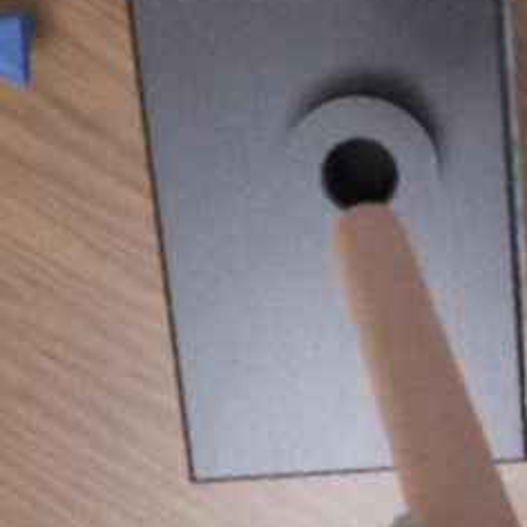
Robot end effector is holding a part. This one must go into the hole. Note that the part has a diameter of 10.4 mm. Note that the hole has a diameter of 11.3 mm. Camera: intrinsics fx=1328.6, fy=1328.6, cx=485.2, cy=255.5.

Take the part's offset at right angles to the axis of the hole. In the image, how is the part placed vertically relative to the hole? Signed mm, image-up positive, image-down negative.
-1 mm
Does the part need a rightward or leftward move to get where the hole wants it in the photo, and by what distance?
Leftward, 4 mm
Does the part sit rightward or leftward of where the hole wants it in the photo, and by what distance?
Rightward, 4 mm
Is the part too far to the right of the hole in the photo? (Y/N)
Y
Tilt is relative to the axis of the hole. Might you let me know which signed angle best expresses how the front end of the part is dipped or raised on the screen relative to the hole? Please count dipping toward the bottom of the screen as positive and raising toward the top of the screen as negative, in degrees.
-16°
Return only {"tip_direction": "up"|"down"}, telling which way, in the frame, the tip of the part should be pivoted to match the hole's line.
{"tip_direction": "down"}
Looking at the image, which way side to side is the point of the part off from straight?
Left
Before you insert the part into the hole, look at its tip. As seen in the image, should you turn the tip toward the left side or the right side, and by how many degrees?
The right side, 14 degrees
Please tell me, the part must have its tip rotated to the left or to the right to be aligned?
To the right.
